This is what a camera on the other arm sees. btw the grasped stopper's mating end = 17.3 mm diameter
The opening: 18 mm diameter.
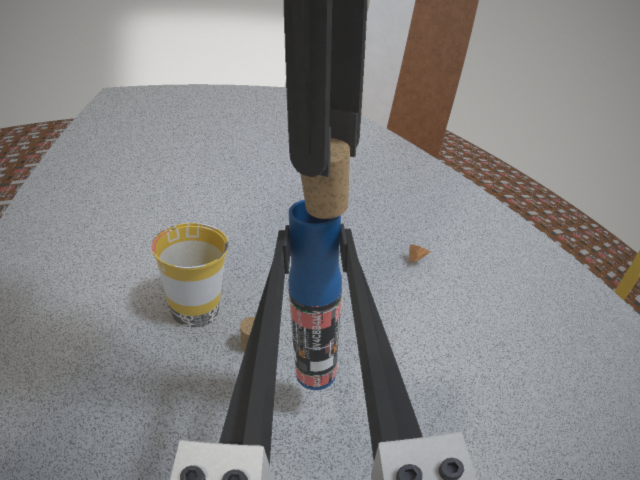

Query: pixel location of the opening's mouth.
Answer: (314, 211)
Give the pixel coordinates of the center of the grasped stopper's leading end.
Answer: (327, 205)
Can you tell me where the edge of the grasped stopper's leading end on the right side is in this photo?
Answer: (348, 204)
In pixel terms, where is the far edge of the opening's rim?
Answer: (315, 200)
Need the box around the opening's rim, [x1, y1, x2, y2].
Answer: [292, 200, 337, 223]
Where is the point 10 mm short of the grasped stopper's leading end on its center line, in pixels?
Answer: (325, 183)
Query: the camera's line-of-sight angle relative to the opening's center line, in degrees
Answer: 59°
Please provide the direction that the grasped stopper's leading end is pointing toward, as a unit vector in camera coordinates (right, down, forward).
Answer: [0.06, 0.73, 0.68]
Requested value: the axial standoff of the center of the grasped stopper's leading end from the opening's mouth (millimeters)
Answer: 4.6 mm
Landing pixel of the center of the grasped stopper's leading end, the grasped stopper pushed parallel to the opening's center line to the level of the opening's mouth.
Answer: (326, 215)
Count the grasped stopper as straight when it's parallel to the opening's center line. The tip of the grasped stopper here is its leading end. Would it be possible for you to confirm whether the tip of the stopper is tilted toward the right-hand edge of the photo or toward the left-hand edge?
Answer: It is tilted toward the right-hand edge.
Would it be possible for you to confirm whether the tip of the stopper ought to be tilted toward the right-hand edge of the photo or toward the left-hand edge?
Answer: It ought to be tilted toward the left-hand edge.
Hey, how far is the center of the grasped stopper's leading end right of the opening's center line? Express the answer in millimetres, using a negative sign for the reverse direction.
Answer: 4.8
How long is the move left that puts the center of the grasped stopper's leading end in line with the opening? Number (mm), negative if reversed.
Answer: 4.8
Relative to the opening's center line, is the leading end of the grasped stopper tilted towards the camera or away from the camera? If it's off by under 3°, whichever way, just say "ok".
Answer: Away
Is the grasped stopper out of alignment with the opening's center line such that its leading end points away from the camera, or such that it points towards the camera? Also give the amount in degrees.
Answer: Away, 7°
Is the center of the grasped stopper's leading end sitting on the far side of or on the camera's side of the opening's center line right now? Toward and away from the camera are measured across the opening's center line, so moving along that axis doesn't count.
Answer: Camera's side
